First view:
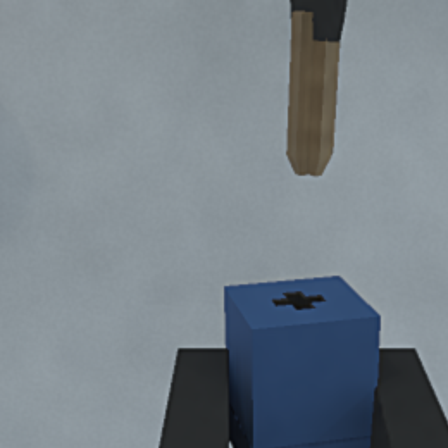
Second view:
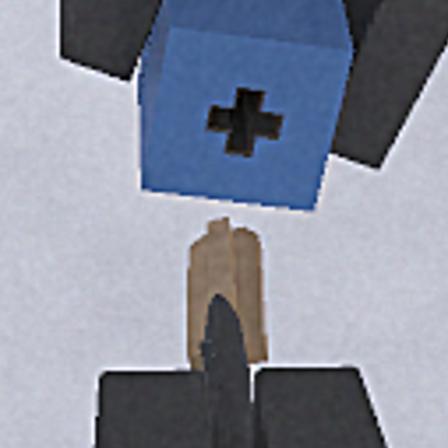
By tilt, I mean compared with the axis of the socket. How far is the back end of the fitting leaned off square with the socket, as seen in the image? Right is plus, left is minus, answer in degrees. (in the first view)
2°

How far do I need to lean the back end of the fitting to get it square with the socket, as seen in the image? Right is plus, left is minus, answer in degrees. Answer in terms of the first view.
-2°

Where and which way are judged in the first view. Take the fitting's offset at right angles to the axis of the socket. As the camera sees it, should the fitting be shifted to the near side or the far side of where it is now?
the near side

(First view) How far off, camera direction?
3 mm too far from the camera.

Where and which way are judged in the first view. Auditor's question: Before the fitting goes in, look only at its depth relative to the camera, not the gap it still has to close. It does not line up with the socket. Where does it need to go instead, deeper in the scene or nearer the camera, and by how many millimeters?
Nearer the camera, 3 mm

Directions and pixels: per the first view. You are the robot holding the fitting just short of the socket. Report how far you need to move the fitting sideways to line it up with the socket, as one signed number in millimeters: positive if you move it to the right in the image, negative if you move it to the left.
-1 mm

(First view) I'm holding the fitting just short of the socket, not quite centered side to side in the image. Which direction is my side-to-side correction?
Leftward.
